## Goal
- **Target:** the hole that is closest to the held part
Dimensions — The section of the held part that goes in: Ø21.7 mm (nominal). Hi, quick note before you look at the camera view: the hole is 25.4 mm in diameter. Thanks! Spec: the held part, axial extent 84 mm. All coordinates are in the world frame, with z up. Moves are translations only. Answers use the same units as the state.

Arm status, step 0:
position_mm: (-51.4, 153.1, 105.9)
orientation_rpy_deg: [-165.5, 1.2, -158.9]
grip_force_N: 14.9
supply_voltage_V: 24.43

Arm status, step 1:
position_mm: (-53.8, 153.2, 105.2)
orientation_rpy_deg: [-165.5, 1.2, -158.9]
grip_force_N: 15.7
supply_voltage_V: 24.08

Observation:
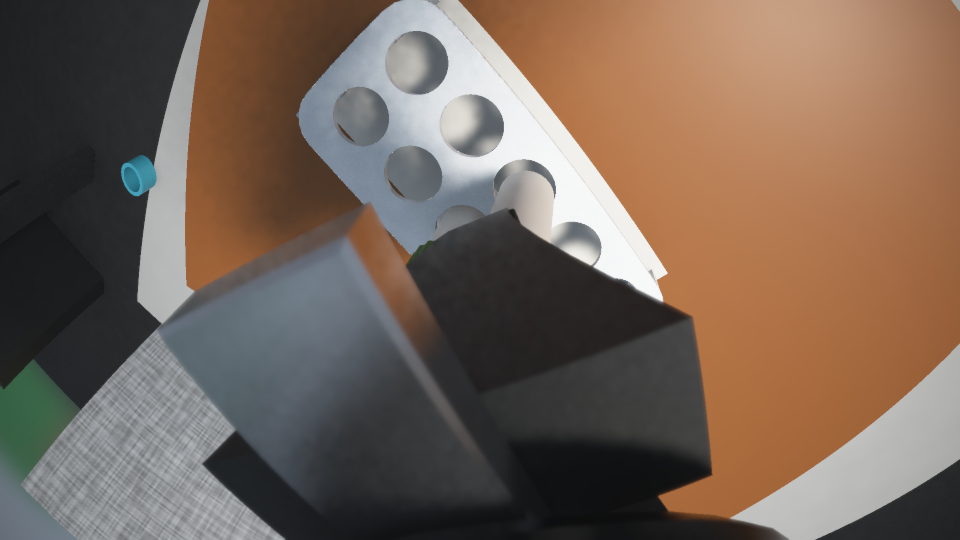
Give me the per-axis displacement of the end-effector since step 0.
(-2.4, 0.1, -0.7)
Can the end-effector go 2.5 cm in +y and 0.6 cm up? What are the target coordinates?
(-53.8, 178.2, 111.2)
